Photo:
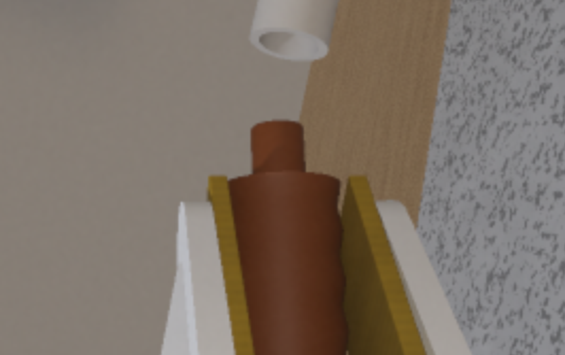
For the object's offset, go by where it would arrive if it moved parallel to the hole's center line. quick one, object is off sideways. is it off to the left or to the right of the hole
to the right

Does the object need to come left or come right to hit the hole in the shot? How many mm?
Left, 0.8 mm

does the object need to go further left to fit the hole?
yes

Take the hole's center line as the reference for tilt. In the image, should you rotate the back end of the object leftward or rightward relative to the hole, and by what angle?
Leftward, 14°

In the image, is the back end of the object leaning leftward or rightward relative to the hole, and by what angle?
Rightward, 14°
